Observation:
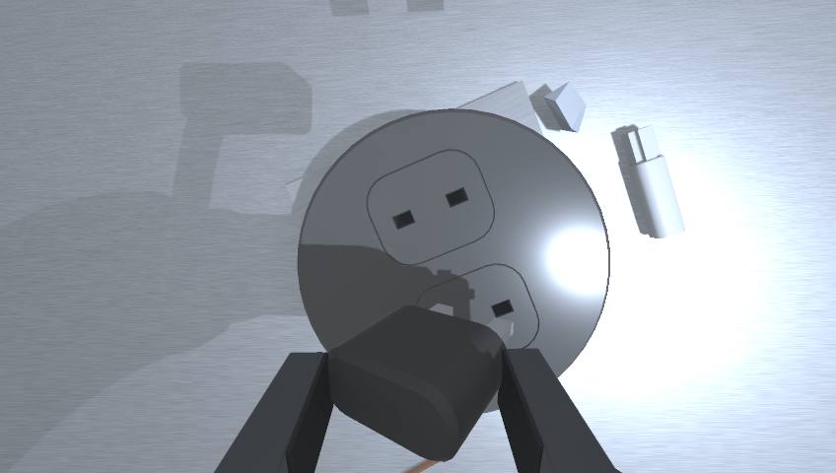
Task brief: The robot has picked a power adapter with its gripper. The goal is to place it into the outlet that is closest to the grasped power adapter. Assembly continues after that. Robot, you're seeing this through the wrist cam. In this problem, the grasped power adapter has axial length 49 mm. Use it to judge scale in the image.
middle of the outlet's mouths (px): [476, 318]
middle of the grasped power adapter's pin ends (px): [473, 316]
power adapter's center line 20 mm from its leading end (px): [444, 344]
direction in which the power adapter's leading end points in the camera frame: [0.55, -0.21, 0.81]
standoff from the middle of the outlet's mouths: 16 mm
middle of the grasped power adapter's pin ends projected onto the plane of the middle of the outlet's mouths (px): [470, 302]
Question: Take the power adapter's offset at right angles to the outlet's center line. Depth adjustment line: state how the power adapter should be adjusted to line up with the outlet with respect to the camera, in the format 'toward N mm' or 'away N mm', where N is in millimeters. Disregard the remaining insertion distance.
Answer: away 7 mm
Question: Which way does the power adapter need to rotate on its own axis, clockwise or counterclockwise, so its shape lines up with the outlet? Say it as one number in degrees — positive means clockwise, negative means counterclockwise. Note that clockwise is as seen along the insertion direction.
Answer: -23.4
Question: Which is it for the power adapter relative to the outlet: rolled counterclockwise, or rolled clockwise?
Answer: clockwise
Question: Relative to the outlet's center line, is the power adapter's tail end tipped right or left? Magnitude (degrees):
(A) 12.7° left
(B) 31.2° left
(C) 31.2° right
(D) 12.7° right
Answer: B
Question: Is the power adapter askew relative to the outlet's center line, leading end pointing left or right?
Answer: right
